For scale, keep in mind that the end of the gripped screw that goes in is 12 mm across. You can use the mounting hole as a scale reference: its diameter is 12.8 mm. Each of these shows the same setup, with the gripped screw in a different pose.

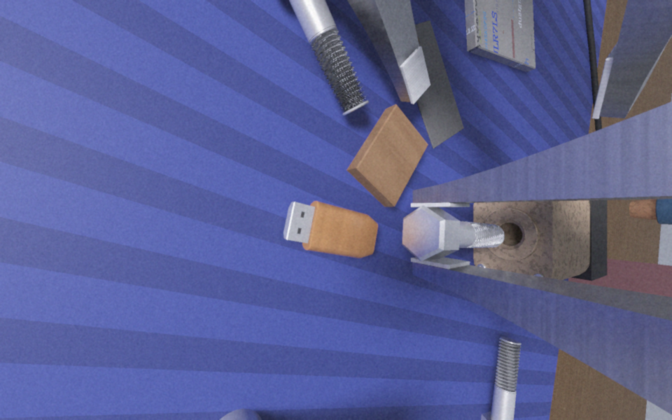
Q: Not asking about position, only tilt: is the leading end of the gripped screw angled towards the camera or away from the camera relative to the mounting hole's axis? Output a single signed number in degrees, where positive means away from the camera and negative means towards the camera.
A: 6
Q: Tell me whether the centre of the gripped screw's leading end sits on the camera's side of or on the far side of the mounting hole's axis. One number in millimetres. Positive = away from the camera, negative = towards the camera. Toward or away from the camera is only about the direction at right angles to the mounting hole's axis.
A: -0.1
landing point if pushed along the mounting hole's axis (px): (507, 234)

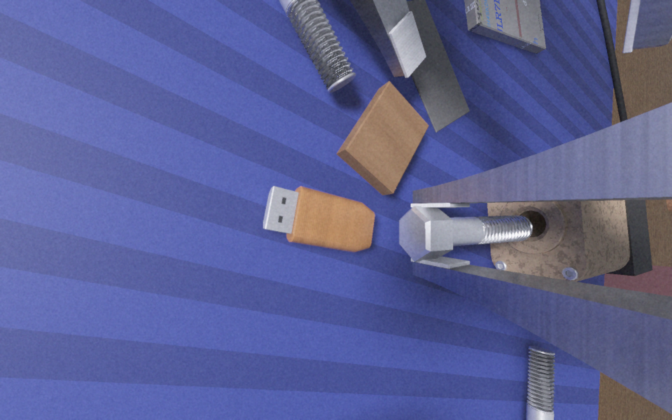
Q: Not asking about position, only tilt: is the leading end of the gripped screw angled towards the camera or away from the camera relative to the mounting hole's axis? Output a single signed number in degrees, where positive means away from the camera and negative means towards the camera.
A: -8
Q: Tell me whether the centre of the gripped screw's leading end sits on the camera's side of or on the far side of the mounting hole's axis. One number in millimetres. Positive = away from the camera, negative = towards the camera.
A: 0.7
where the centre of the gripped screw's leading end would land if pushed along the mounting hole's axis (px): (527, 227)

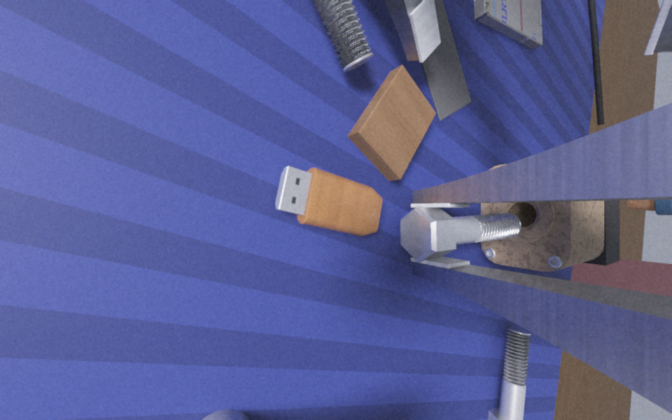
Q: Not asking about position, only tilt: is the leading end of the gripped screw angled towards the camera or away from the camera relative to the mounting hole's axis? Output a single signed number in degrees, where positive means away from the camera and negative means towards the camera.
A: -6
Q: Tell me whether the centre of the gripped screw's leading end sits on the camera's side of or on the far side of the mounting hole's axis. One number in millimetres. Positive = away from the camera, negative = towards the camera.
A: 1.3
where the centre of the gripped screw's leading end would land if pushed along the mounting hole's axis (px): (517, 224)

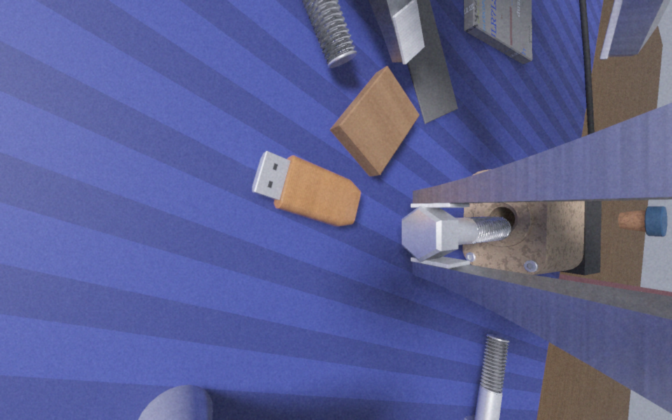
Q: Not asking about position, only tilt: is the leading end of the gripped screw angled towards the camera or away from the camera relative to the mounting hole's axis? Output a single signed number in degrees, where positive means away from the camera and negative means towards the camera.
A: 0
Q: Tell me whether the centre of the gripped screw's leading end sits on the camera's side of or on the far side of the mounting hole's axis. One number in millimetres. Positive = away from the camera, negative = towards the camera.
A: -0.9
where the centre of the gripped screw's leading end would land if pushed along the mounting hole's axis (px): (500, 228)

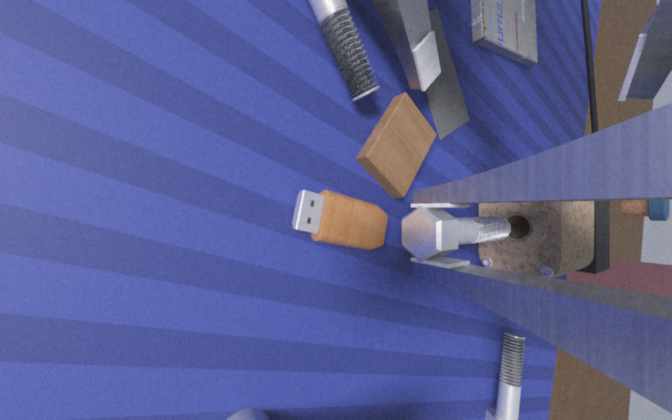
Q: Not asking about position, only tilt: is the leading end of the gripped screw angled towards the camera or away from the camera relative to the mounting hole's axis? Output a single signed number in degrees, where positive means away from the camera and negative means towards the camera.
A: 0
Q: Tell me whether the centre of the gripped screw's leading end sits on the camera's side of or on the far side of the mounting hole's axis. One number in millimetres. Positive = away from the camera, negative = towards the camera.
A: 0.0
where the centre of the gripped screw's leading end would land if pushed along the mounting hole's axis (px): (514, 227)

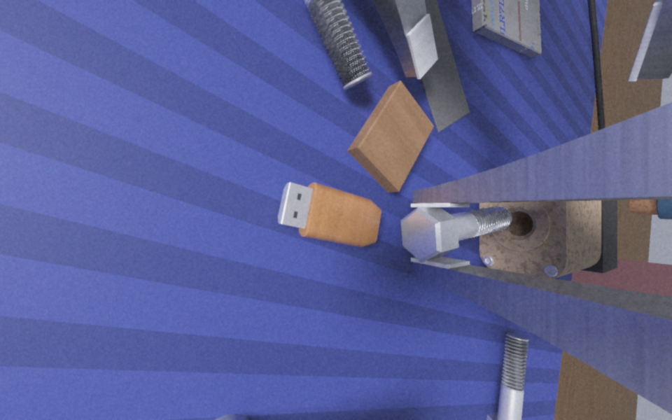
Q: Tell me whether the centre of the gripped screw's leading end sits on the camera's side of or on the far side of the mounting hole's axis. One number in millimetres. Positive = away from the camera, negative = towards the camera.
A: 3.0
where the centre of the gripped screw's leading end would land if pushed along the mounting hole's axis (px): (510, 217)

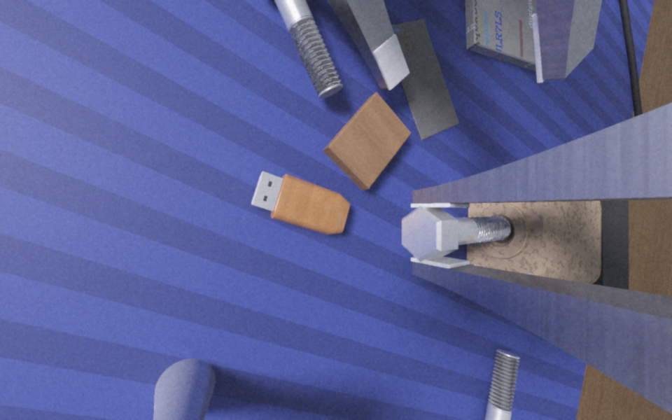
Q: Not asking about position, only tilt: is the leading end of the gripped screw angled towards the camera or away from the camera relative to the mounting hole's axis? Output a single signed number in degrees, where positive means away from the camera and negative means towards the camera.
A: 10
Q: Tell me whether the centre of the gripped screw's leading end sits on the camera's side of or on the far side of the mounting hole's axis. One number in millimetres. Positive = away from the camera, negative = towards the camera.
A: -1.8
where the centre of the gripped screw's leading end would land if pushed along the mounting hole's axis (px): (502, 228)

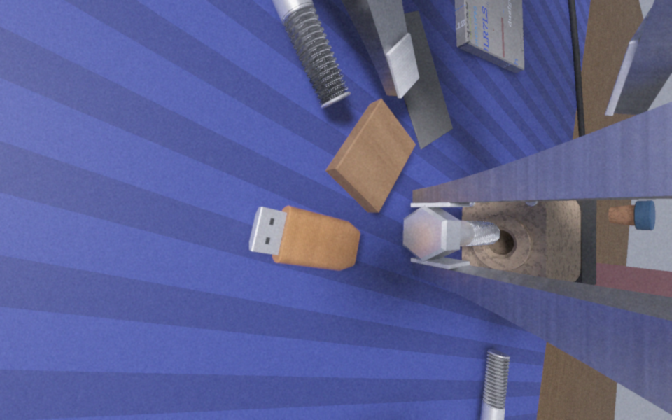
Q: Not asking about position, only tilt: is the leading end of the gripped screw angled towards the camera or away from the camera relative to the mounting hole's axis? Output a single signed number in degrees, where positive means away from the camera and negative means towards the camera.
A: 5
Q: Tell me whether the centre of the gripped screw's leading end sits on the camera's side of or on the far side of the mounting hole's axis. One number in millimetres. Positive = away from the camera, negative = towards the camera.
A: 3.8
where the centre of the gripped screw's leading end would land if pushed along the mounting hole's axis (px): (488, 233)
